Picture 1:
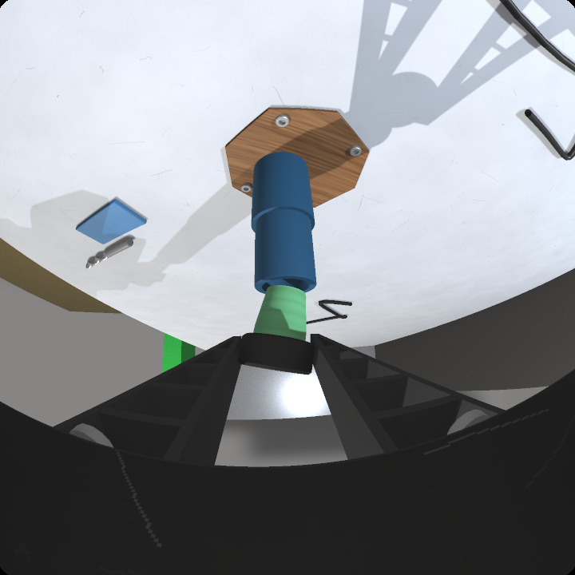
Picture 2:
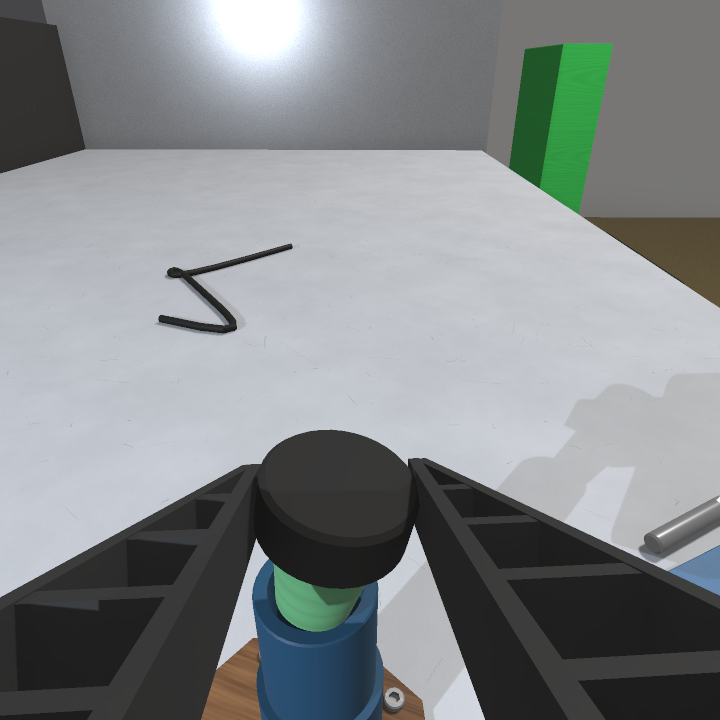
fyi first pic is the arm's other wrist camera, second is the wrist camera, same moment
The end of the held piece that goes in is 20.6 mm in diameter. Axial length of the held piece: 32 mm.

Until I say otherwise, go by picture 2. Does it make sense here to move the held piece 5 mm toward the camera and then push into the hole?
No. That move goes the wrong way. Swing the held piece's back end 11° left, pivoting on its tip. Move the held piece 5 mm away from the camera. Then guide it straight in.
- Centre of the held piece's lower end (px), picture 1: (286, 292)
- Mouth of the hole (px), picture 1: (285, 287)
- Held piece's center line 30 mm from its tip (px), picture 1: (274, 364)
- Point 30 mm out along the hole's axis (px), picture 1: (288, 356)
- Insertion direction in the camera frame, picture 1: [-0.04, -0.95, 0.32]
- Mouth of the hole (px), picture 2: (315, 586)
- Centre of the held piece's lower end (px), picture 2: (314, 594)
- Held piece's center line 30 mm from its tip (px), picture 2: (340, 485)
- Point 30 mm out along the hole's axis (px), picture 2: (309, 481)
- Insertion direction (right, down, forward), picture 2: [0.00, 0.87, 0.48]
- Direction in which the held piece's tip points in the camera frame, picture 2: [-0.19, 0.86, 0.47]
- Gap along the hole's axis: 4 mm
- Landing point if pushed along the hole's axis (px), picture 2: (315, 607)
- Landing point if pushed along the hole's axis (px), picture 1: (285, 283)
